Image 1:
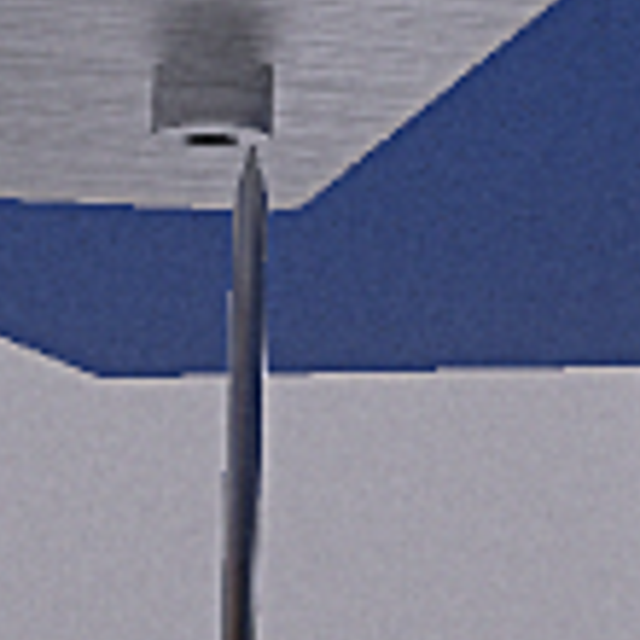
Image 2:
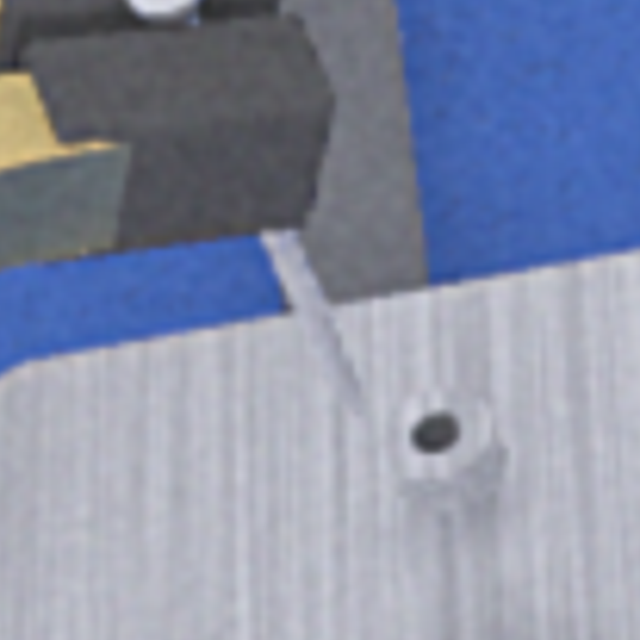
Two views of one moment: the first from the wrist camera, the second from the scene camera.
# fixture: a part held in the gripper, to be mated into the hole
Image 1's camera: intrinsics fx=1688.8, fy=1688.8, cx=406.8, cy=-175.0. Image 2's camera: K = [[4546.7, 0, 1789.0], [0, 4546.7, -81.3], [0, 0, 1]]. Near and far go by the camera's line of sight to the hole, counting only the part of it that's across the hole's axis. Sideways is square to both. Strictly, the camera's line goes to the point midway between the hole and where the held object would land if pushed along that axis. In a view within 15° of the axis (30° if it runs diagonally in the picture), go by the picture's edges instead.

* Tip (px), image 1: [252, 146]
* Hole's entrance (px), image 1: [211, 140]
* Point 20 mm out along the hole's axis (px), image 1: [200, 426]
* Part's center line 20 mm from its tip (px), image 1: [243, 446]
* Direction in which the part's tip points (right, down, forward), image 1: [-0.01, -0.91, 0.40]
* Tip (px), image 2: [360, 415]
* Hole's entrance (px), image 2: [435, 433]
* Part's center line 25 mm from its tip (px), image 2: [280, 240]
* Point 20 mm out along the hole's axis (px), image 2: [374, 295]
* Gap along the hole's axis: 1.7 mm
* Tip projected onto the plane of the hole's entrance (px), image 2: [365, 426]
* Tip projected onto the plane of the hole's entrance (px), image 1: [253, 123]

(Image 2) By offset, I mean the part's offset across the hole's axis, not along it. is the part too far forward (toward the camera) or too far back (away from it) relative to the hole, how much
too far back, 3.5 mm

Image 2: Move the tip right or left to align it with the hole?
Right

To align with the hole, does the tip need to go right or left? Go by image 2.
Right
